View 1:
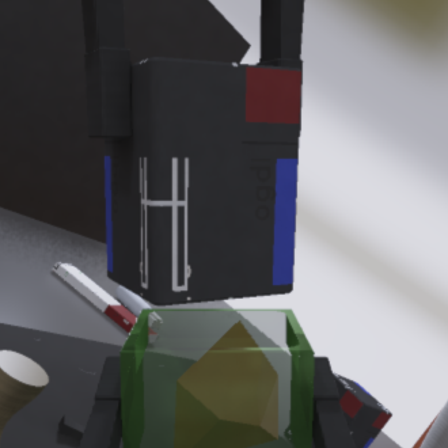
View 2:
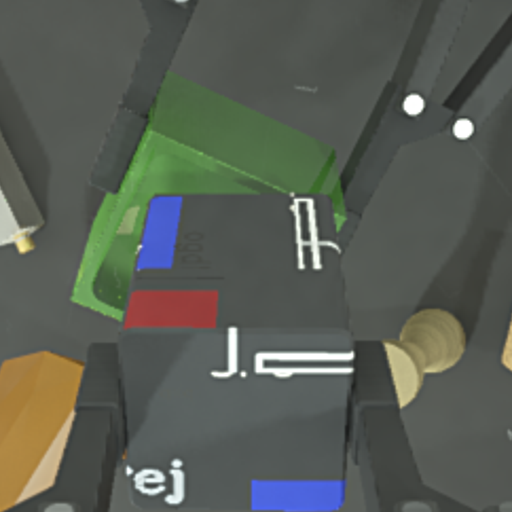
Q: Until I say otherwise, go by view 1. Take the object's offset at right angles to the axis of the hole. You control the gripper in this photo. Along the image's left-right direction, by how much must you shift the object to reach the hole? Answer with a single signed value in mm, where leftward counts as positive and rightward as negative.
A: -6.3 mm
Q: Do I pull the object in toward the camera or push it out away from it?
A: Push it out away from the camera, 8.6 mm.
